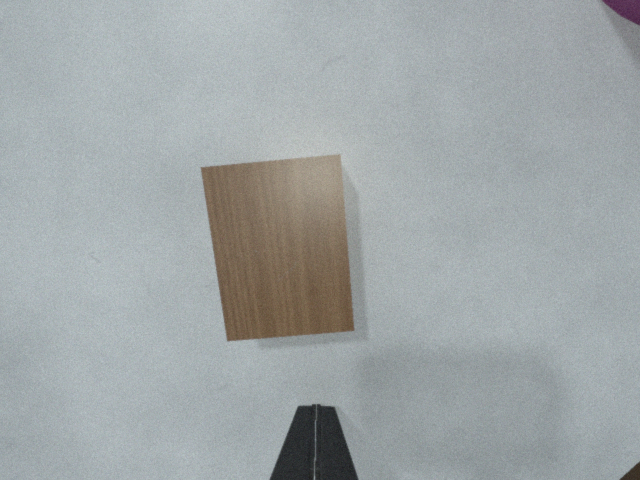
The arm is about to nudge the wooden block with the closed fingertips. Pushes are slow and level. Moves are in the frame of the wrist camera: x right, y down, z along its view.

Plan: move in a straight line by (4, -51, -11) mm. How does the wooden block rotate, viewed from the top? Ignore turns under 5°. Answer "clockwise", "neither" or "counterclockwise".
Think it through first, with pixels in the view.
The push goes from (316, 413) to (328, 286).
In the view, it goes mostly up.
The center of mass is at (284, 244). Projected to the push's height, it's at (286, 240).
The push's line passes right of the center of mass.
Pushing up, right of the center of mass, turns it counterclockwise.
Answer: counterclockwise
